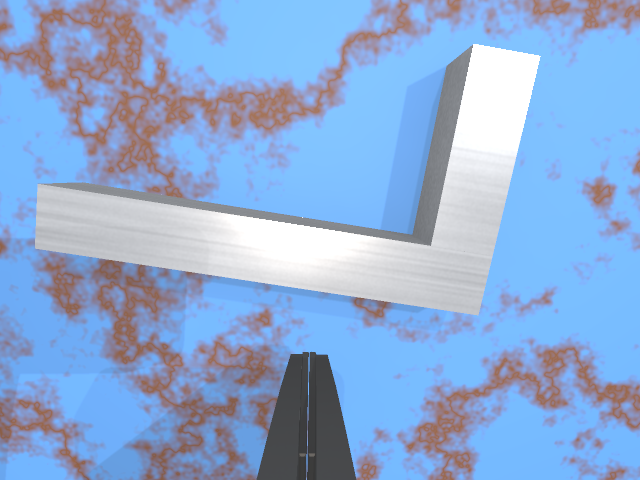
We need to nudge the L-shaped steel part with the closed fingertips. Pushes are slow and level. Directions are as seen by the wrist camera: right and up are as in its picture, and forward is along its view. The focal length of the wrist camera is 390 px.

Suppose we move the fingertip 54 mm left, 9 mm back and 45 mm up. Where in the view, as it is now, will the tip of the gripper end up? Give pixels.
[80, 198]

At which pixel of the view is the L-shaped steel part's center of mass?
[328, 219]

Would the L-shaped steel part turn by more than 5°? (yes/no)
yes

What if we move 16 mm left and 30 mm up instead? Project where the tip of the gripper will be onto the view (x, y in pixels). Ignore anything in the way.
[249, 256]
